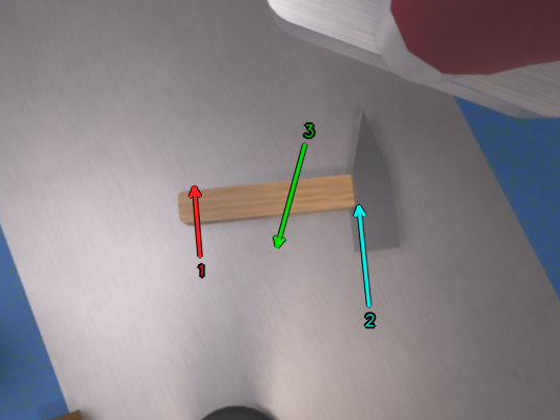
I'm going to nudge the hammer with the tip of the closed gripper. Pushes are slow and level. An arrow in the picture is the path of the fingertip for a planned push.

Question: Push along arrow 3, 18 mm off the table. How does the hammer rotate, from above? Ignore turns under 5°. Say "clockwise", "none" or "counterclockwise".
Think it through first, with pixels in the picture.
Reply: The push goes from (304, 144) to (277, 246).
In the picture, it goes mostly down.
The center of mass is at (361, 195).
The push's line passes left of the center of mass.
Pushing down, left of the center of mass, turns it counterclockwise.
Answer: counterclockwise
